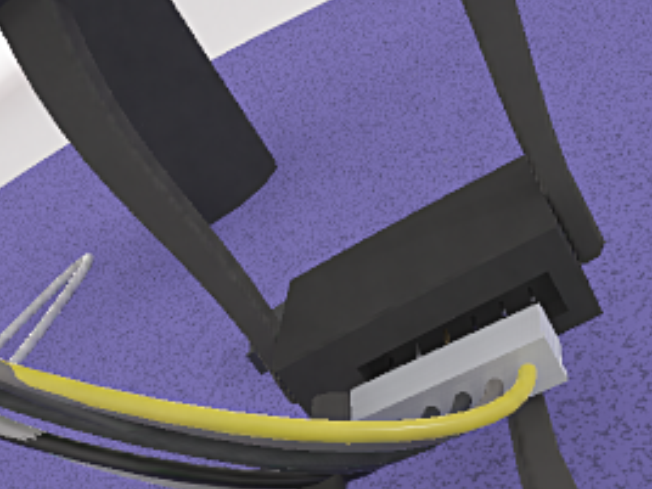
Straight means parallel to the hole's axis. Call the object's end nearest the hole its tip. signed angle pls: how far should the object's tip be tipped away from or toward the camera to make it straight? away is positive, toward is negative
-4°

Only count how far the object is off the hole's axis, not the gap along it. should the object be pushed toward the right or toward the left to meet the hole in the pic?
toward the right

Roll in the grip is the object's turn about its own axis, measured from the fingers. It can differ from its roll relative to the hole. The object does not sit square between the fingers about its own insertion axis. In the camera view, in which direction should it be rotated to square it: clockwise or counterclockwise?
Clockwise

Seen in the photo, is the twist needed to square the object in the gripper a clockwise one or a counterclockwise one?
It's a clockwise twist.

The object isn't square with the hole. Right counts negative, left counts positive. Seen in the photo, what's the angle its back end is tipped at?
7°

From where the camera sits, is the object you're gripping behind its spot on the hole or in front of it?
Behind

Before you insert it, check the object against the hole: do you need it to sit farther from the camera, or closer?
Closer
